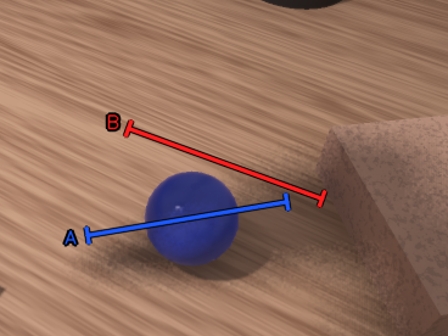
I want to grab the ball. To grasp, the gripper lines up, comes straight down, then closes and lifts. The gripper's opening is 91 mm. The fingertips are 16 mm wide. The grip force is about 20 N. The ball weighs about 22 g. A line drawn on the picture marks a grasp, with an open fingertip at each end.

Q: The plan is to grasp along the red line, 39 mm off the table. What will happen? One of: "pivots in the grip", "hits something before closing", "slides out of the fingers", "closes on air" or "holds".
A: closes on air
